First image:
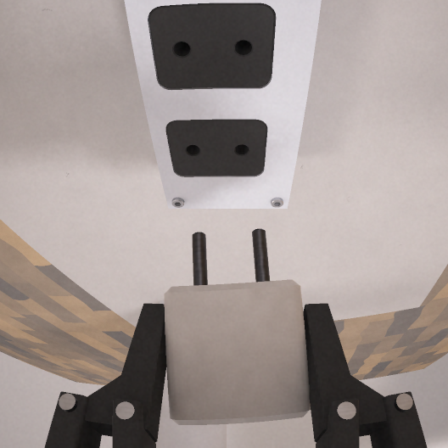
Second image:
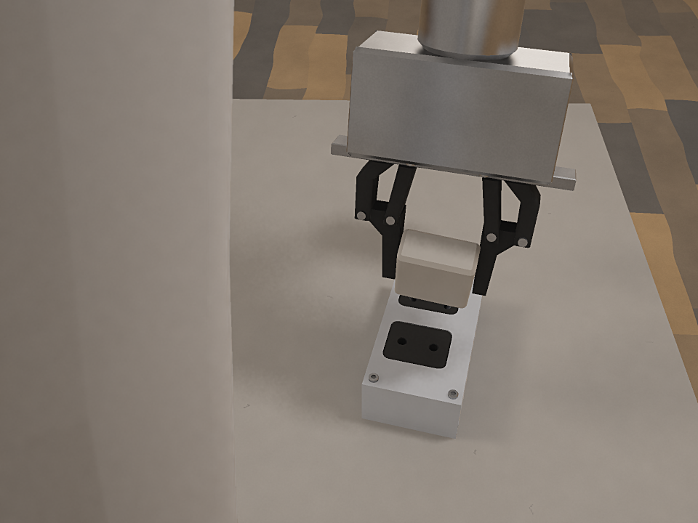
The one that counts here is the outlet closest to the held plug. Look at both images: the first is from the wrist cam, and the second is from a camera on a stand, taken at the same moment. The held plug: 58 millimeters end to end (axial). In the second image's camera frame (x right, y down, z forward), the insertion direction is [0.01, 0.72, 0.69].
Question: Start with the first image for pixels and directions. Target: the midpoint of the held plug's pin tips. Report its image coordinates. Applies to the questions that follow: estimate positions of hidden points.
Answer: x=228, y=232
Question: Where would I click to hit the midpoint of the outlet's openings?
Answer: x=217, y=150
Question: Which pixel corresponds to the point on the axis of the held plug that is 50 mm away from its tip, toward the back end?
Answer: x=238, y=393
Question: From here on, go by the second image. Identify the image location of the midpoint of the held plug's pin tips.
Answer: x=430, y=302
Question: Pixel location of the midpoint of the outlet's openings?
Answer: x=417, y=344
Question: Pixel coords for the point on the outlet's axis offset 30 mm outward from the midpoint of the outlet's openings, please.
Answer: x=420, y=310
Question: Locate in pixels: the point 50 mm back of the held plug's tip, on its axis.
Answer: x=437, y=257
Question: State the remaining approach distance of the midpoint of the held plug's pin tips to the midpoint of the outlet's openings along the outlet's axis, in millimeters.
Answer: 38 mm
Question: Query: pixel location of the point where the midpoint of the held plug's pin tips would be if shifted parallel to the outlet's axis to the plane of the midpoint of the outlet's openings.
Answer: x=425, y=346
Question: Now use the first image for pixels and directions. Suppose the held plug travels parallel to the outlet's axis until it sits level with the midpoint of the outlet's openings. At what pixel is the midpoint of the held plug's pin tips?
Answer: x=230, y=150
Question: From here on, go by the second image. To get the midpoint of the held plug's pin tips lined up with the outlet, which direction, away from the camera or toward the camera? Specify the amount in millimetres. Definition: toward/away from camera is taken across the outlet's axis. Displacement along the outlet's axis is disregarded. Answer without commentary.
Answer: Away, 1 mm
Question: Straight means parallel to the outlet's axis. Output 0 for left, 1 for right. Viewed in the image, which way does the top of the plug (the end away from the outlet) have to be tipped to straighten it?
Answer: 0
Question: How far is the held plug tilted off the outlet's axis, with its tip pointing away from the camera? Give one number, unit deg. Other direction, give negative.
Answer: +16.3
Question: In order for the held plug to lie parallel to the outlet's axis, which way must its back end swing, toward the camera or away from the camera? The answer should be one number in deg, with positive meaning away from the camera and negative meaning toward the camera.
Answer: +16.3
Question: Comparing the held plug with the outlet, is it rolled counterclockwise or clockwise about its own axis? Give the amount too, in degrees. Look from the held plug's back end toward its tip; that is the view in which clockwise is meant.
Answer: 0.0°
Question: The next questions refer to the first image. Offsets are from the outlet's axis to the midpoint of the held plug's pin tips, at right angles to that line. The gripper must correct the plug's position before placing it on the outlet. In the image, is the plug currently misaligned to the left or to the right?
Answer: To the right
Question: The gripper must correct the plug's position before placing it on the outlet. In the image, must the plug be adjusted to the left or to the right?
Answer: To the left
